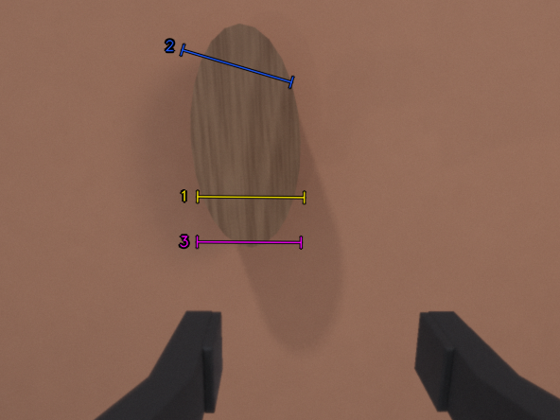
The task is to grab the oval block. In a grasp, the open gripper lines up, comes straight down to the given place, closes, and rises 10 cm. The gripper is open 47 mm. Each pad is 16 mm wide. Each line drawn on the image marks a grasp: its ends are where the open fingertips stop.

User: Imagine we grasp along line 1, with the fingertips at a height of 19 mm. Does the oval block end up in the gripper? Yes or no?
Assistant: Yes
